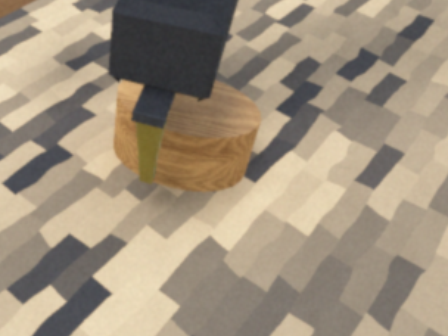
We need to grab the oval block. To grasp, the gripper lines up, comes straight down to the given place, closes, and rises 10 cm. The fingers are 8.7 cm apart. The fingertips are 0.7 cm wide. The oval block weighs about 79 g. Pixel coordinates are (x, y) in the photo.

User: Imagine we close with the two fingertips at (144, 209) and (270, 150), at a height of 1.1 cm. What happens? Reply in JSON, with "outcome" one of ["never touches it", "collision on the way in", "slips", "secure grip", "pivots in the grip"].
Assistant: {"outcome": "slips"}
